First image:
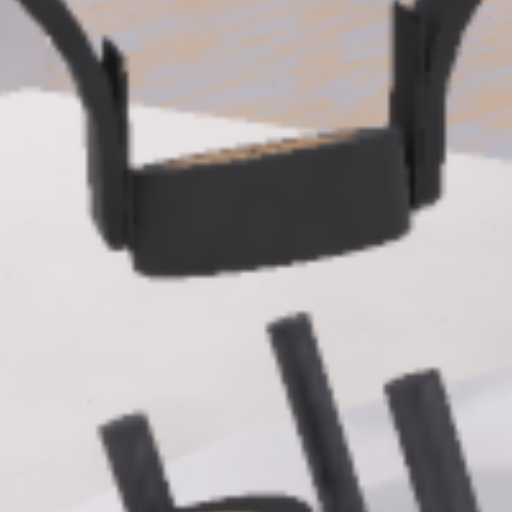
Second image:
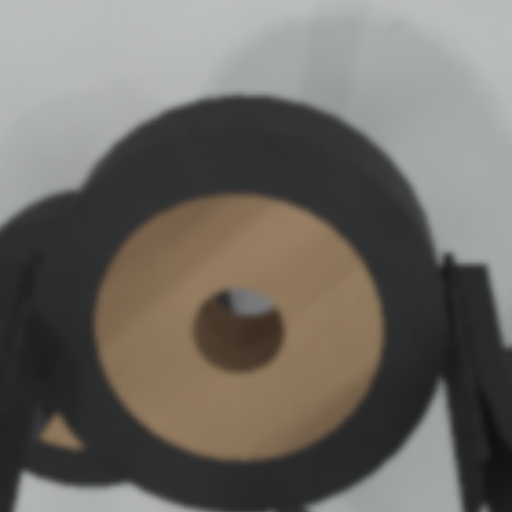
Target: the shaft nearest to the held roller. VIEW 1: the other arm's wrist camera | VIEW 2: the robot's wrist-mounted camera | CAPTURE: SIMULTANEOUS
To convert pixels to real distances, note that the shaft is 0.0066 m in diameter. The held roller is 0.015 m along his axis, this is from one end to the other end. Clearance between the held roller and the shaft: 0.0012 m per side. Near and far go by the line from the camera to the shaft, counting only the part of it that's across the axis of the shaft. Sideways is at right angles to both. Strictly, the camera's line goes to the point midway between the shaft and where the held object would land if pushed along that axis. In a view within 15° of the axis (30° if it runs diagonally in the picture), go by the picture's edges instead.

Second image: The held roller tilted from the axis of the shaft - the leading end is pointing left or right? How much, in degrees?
left, 8°

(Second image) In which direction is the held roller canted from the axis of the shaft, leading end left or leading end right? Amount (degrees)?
left, 8°

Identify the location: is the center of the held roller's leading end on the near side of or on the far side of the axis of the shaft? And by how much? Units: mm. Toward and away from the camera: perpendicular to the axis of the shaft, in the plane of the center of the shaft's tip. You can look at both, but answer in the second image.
far side, 3.1 mm
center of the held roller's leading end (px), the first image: x=271, y=252
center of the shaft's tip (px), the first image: x=287, y=320
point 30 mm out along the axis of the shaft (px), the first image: x=227, y=122
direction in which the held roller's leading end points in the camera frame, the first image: [0.16, 0.97, 0.20]
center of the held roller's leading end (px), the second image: x=247, y=276
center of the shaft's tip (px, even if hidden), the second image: x=268, y=213
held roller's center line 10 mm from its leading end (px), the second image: x=241, y=312
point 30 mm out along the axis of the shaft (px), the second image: x=204, y=314
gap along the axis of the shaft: 10.7 mm
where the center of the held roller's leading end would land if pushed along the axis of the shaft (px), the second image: x=267, y=242
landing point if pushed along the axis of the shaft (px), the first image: x=292, y=322

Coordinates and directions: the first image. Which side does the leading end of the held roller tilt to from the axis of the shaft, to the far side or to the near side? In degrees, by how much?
near side, 2°

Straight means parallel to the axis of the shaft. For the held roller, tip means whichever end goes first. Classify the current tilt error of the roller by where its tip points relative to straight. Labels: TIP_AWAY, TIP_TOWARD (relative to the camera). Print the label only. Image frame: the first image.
TIP_TOWARD
